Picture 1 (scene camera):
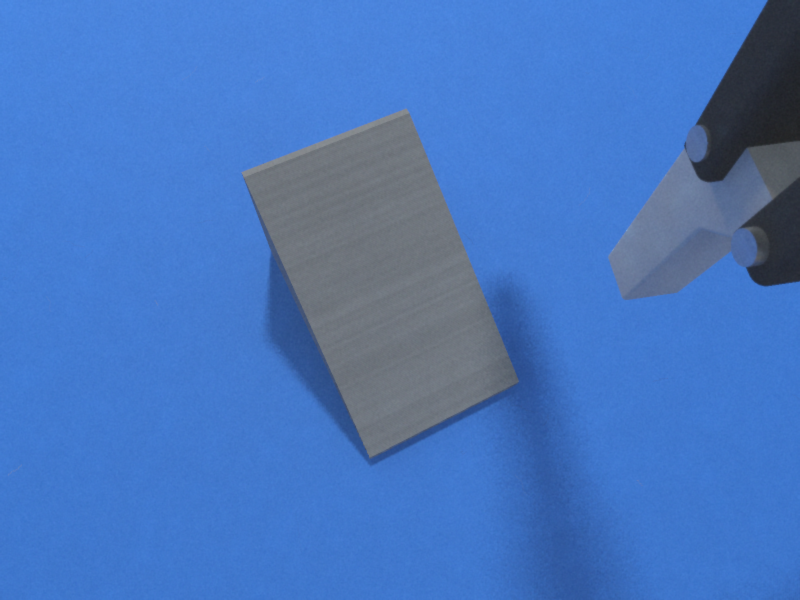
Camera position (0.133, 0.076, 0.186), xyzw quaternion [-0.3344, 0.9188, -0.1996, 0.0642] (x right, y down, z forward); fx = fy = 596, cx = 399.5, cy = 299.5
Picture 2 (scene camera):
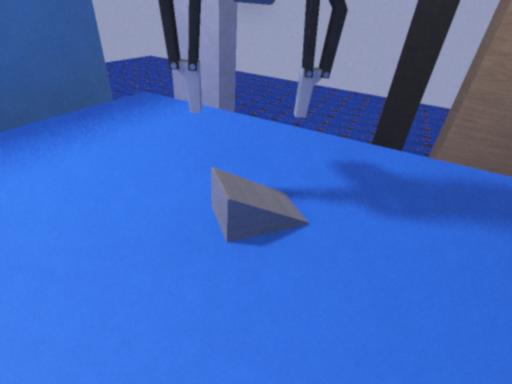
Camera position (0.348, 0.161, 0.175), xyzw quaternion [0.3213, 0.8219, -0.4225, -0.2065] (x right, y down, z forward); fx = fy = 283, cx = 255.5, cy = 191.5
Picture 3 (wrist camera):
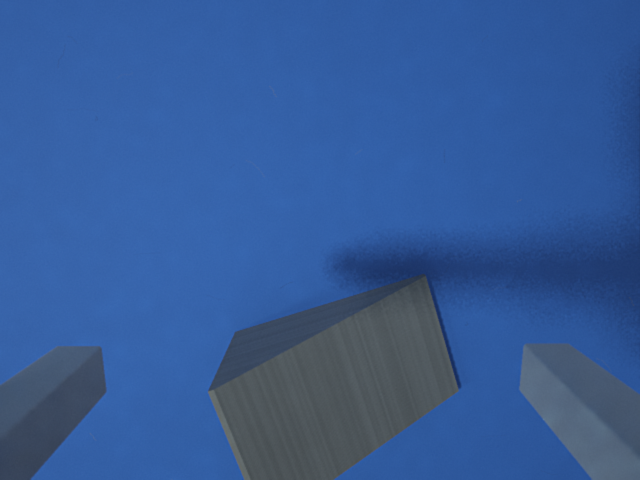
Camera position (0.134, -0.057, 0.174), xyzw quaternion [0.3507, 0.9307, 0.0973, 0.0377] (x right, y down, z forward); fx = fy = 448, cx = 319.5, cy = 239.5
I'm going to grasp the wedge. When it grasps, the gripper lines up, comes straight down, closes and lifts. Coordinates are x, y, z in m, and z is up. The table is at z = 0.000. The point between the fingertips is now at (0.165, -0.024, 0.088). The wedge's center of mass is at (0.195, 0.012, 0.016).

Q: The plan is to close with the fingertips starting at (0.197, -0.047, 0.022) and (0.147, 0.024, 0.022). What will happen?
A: It slips out of the fingers as they lift.
